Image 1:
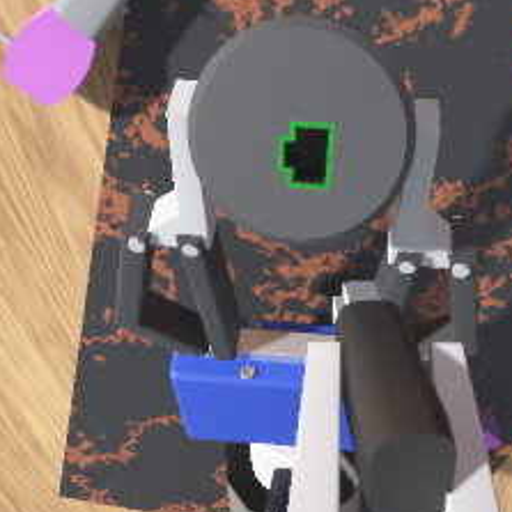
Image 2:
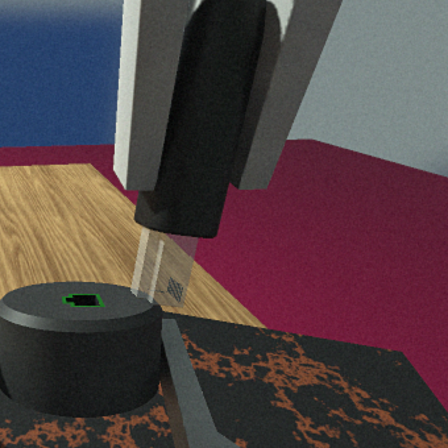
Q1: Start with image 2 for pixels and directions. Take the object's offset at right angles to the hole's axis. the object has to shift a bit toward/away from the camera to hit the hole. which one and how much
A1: away, 27.9 mm

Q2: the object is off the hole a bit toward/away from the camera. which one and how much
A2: toward, 27.9 mm

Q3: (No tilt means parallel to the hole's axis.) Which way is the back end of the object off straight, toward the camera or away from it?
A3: Toward the camera, by 2°.

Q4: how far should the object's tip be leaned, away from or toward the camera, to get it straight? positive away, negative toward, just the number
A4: -2°

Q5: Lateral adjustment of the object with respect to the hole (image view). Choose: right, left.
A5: Left

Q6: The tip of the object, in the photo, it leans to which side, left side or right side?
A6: left

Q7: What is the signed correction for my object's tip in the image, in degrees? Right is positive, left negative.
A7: 8°
